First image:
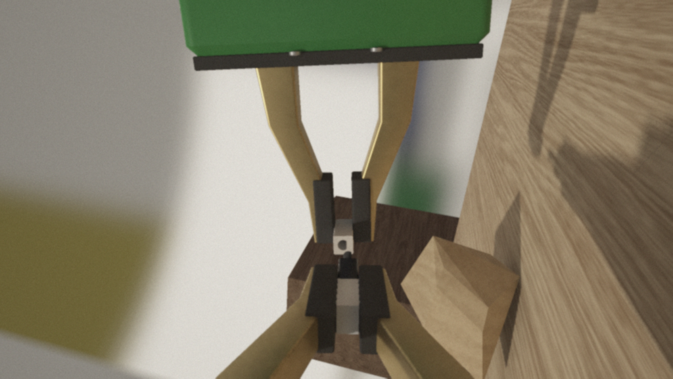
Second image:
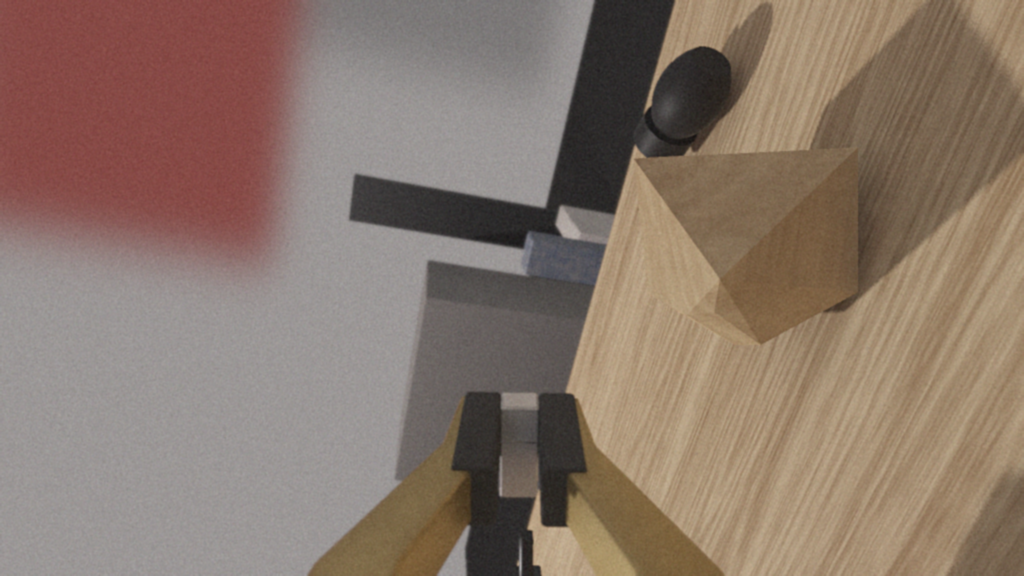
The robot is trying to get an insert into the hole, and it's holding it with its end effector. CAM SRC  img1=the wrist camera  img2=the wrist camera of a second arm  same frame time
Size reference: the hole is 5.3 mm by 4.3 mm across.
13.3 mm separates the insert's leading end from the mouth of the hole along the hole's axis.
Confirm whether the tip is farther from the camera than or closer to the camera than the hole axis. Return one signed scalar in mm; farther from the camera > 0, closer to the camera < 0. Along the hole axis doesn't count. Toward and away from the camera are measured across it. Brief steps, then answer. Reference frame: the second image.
The second image: tip at (528, 534), hole at (518, 486)
The first image: tip at (348, 255), hole at (343, 245)
Let g be the gap along the axis, d the offset away from the second image's camera, and s the offset to the right in the second image
s ≈ 2.6 mm
In the second image it looks 11.8 mm out along the axis: 0.85 g - 0.52 d = 11.8
In the first image it looks 4.4 mm out along the axis: 0.4 g + 0.91 d - 0.09 s = 4.4
Solving: g = 13.4 mm, d = -0.8 mm
=> -0.8
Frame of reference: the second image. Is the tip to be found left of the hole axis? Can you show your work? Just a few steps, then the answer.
Tip at (528, 534), hole at (518, 486)
Gap along the axis ≈ 13.3 mm
Pushed straight in, it lands at (529, 488)
Its miss has a component of 10.4 px right
Scale that way ≈ 3.93 px/mm
Offset = 10.4 / 3.93 = 2.6 mm
=> no
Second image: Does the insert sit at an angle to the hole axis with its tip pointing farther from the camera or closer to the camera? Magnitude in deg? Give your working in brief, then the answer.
Tip at (528, 534)
10 mm back along its center line: (527, 567)
If it were straight, that would be at (527, 568)
The difference has a component of 0.3 px farther from the camera
At about 2.58 px/mm, that's 0.3 / 2.58 = 0.1 mm
Its rear end leans asin(0.1 / 10) = 1° that way, so its tip points closer to the camera
=> 1 degree closer
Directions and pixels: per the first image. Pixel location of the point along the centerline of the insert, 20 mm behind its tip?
(348, 278)
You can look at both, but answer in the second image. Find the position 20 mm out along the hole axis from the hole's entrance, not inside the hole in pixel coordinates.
(517, 555)
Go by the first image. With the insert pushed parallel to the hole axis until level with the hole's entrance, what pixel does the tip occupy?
(348, 243)
